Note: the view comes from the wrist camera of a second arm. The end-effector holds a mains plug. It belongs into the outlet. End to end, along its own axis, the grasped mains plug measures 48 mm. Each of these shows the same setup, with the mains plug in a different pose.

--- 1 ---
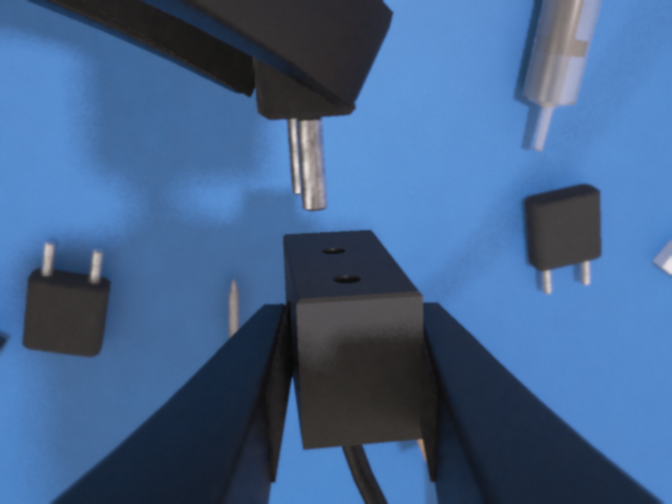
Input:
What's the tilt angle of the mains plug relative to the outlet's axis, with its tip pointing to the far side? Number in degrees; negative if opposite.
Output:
-1.8
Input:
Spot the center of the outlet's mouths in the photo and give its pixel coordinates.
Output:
(339, 264)
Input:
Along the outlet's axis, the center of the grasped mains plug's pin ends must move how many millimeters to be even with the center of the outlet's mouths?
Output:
12.1 mm

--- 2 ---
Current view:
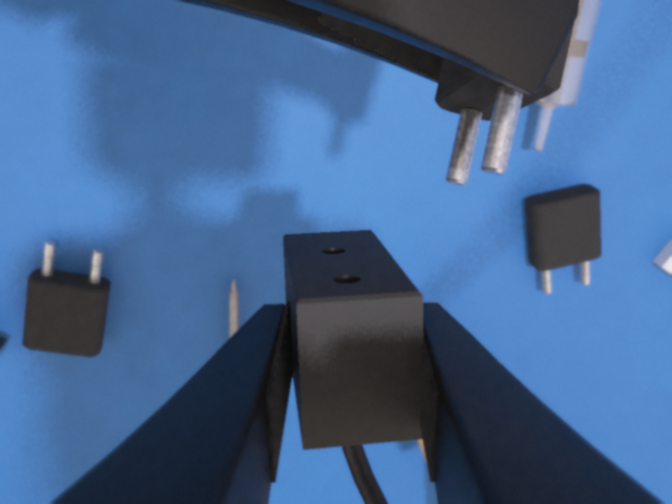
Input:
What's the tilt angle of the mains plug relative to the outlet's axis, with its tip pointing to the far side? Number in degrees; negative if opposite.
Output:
-18.1
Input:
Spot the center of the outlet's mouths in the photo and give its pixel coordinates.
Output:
(339, 264)
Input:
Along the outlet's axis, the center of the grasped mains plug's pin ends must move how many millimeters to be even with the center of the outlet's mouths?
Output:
14.8 mm
